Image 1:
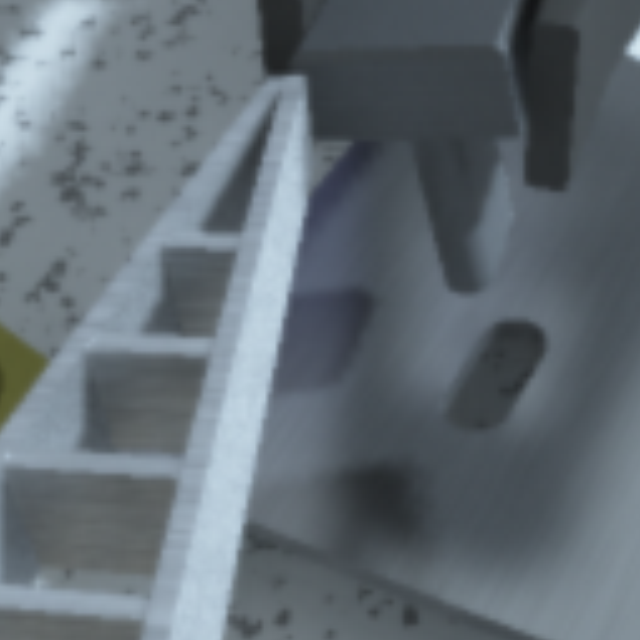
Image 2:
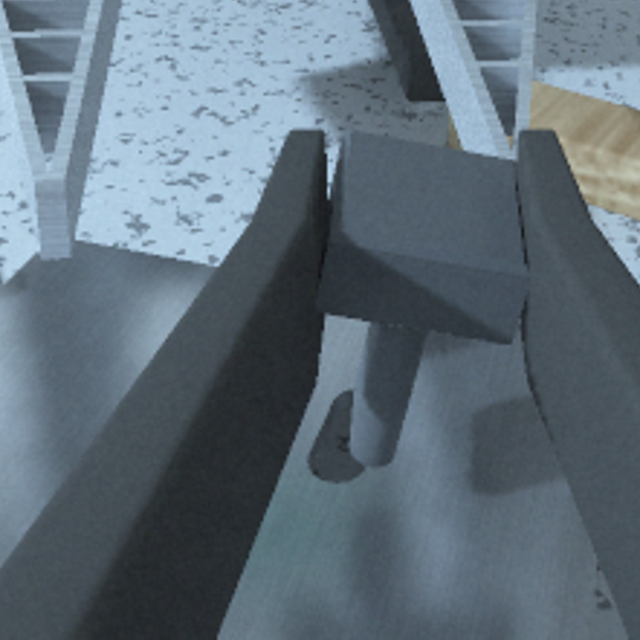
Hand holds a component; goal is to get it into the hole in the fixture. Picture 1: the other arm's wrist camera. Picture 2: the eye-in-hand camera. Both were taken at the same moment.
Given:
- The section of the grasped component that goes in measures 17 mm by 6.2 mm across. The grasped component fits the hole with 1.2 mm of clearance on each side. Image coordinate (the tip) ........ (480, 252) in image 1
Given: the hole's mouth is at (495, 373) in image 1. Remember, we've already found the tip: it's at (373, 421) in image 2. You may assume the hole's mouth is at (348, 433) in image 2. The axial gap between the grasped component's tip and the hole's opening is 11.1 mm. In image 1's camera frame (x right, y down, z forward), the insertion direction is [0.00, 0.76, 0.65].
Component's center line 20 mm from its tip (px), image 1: (450, 122)
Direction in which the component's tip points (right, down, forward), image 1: [0.16, 0.80, 0.57]
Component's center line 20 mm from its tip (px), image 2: (403, 305)
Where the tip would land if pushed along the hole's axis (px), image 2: (370, 485)
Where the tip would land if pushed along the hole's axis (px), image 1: (483, 312)
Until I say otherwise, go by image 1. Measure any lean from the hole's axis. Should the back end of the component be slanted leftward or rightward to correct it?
It should be slanted rightward.
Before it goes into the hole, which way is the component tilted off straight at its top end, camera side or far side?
Far side
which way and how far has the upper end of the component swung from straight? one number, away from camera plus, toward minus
+5°
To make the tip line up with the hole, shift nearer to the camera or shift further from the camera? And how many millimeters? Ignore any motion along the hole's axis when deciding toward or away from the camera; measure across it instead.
10.3 mm nearer
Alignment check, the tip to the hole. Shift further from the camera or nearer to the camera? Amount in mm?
10.3 mm nearer
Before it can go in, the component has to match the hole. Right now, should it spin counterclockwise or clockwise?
clockwise
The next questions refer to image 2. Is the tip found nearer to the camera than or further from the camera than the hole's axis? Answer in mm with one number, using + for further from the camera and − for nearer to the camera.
-9.9
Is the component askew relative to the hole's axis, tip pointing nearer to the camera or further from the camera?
Further
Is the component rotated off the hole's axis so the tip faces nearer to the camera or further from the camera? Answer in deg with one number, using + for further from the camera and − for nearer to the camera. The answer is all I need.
3
